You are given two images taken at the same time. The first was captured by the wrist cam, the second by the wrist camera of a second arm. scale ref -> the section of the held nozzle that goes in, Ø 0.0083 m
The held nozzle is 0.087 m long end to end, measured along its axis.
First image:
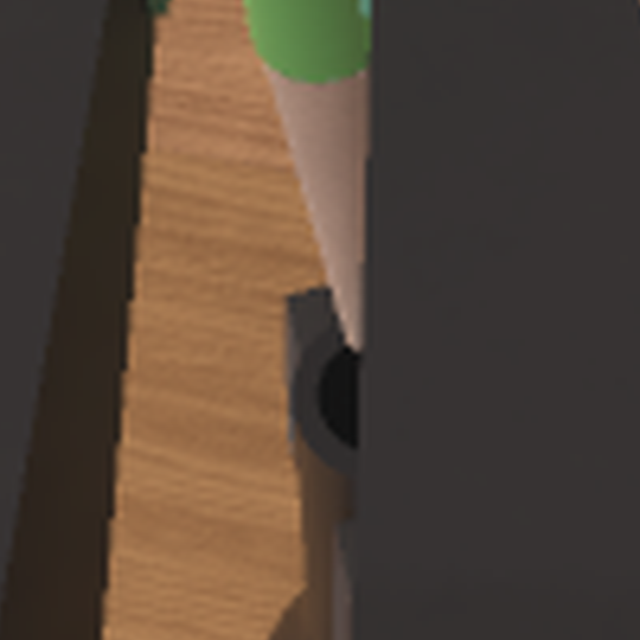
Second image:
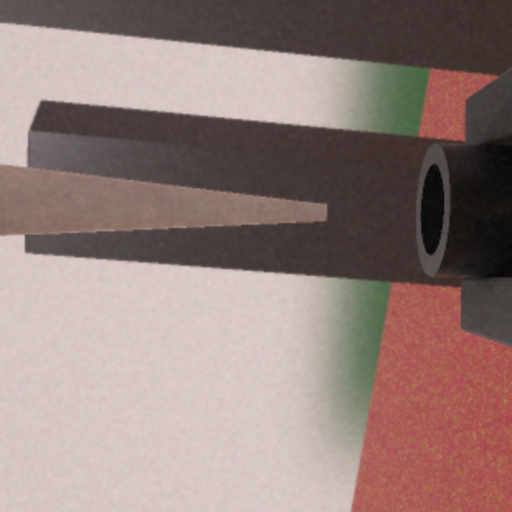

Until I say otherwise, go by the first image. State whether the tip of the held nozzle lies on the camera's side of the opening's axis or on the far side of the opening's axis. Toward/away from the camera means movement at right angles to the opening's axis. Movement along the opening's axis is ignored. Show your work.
The first image: tip at (357, 338), opening at (374, 394)
The second image: tip at (325, 212), opening at (432, 209)
Let g be the gap along the axis, d the offset away from the first image's camera, and s the offset to the right in the first image
s ≈ -1.2 mm
In the first image it looks 3.8 mm out along the axis: 0.43 g + 0.9 d + 0.01 s = 3.8
In the second image it looks 10.4 mm out along the axis: 0.97 g - 0.04 d - 0.25 s = 10.4
Solving: g = 10.4 mm, d = -0.7 mm
Answer: camera's side
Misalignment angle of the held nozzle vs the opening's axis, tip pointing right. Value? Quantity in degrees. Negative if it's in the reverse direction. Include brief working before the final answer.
Tip at (357, 338)
30 mm back along its center line: (331, 114)
If it were straight, that would be at (350, 114)
The difference has a component of 19.0 px left
At about 14.9 px/mm, that's 19.0 / 14.9 = 1.3 mm
Its back end leans asin(1.3 / 30) = 2° that way, so its tip points right
Answer: 2
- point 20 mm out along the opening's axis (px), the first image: (371, 262)
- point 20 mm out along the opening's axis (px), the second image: (230, 203)
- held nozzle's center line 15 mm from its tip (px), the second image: (173, 206)
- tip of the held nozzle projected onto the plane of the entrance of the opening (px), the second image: (428, 215)
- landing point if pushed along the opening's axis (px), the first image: (359, 405)
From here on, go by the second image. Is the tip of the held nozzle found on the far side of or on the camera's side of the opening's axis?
far side
